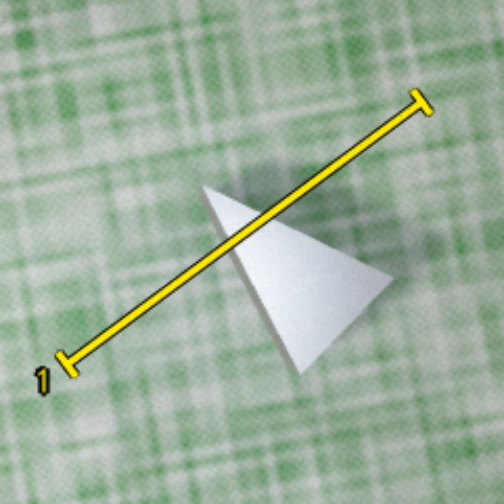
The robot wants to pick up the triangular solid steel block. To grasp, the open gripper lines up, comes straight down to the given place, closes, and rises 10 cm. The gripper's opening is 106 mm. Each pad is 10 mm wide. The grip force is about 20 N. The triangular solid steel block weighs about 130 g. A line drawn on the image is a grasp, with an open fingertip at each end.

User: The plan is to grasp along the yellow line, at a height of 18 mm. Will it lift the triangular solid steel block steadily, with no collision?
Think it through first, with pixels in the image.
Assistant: Open fingertips: (66, 364) and (421, 102)
Way in: clear.
The fingers overlap it by 5 mm from their tips.
Width at the pads: 12 mm
Once gripped, the pads press on it about 20° from head-on.
Weight: about 130 g
Center of mass: (291, 280), 16 mm horizontally from the middle of where it's gripped
The pads can hold that.
Answer: Yes.
